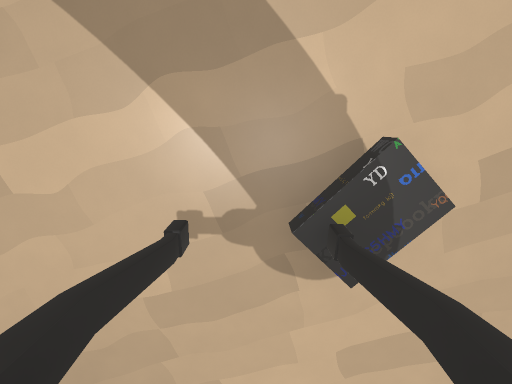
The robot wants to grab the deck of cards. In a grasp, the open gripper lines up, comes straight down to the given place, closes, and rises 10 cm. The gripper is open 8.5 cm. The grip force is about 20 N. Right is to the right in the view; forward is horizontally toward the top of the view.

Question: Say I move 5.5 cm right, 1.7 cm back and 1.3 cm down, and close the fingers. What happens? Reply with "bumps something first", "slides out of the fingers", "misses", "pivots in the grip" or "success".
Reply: slides out of the fingers

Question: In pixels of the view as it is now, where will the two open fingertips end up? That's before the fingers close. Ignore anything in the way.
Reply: [276, 247] and [400, 250]
